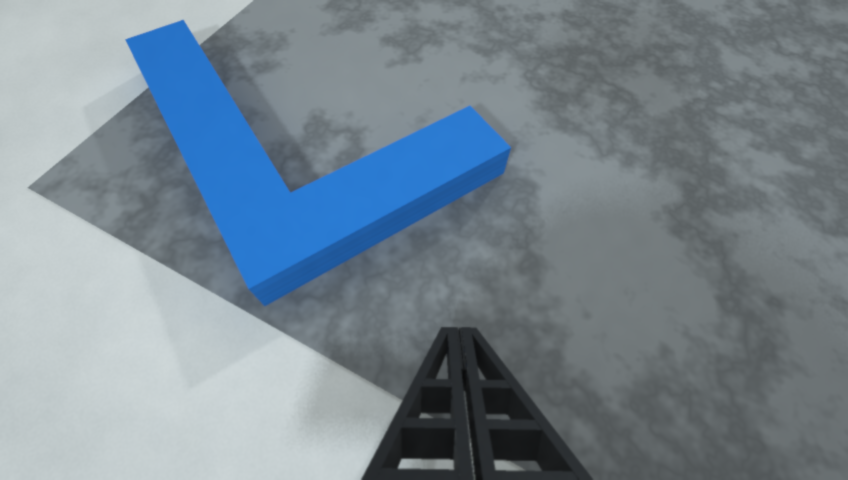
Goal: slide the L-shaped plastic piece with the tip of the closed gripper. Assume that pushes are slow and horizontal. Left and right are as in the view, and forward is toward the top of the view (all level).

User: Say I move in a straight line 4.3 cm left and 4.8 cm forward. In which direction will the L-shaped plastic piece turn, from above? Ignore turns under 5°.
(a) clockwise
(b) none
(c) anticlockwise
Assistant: b
